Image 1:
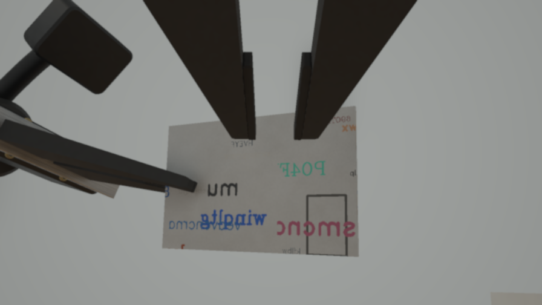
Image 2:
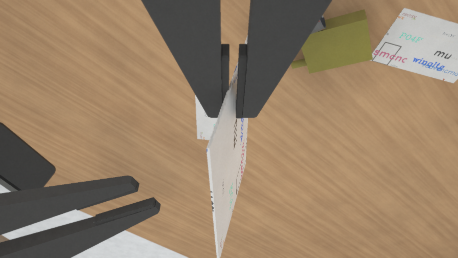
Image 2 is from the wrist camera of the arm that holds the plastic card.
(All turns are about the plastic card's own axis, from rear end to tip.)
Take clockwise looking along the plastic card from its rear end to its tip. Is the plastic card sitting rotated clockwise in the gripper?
yes
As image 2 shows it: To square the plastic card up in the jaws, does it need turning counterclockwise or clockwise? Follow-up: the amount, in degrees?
14° counterclockwise
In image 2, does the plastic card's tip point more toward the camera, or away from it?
away
